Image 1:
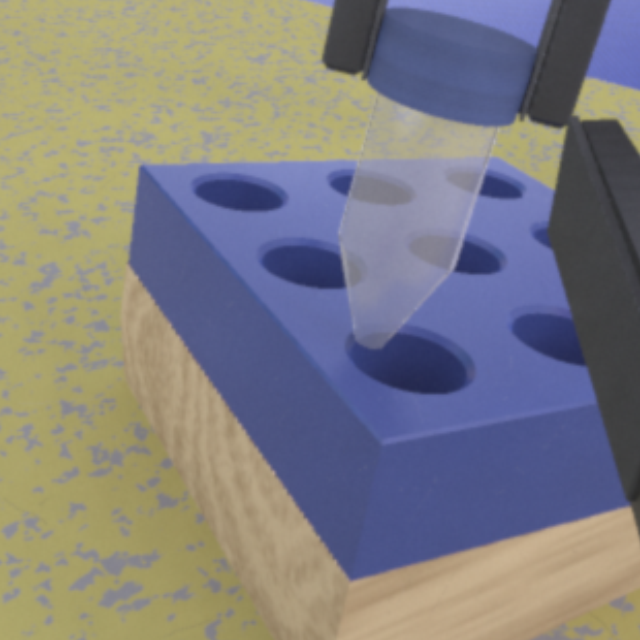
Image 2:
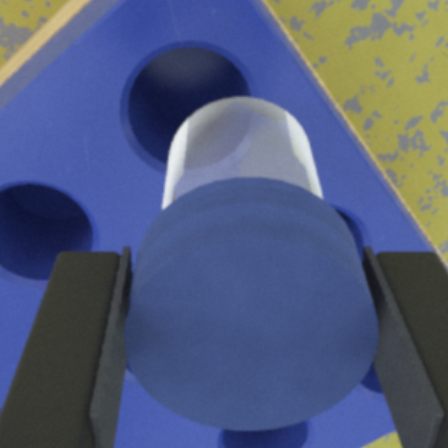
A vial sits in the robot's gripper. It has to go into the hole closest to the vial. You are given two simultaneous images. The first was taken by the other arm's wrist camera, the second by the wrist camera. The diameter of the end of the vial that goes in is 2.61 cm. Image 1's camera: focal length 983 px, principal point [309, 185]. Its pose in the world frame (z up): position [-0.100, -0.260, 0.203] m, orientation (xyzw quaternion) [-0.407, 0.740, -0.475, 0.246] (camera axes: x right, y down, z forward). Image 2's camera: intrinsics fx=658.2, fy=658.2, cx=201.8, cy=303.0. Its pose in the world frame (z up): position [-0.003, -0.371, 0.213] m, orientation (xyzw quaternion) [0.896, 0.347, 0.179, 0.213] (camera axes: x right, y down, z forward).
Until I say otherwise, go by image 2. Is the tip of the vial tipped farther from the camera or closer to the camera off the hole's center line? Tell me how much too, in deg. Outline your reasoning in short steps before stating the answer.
If it were straight, the vial would be seen about 22° from end-on
It's seen about 22° from end-on
Its tail end leans 22 - 22 = 0°
=> 0 degrees

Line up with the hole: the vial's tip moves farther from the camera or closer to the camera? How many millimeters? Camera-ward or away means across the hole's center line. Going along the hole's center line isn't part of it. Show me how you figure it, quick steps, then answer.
Image 2: tip at [237, 116], hole at [190, 114]
Image 1: tip at [369, 340], hole at [410, 356]
Let g be the gap along the axis, d the offset away from image 2's camera, and s the offset to the right in image 2
s ≈ 9.6 mm
In image 2 it looks 1.5 mm out along the axis: 0.36 g + 0.93 d - 0.09 s = 1.5
In image 1 it looks 1.1 mm out along the axis: 0.87 g + 0.48 d - 0.1 s = 1.1
Solving: g = 1.2 mm, d = 2.1 mm
=> closer, 2.1 mm

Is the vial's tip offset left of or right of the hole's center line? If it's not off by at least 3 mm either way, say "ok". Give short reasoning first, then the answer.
Tip at [237, 116], hole at [190, 114]
Gap along the axis ≈ 1.2 mm
Pushed straight in, it lands at [236, 114]
Its miss has a component of 45.1 px right
Scale that way ≈ 4.73 px/mm
Offset = 45.1 / 4.73 = 9.5 mm
=> right

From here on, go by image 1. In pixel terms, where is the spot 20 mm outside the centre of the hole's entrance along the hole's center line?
[428, 277]

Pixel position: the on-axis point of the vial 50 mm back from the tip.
[430, 135]

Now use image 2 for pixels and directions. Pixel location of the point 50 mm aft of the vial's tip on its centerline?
[244, 245]

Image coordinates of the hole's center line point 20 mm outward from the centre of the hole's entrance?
[194, 153]

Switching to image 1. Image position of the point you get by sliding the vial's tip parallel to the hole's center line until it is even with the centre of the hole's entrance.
[368, 345]
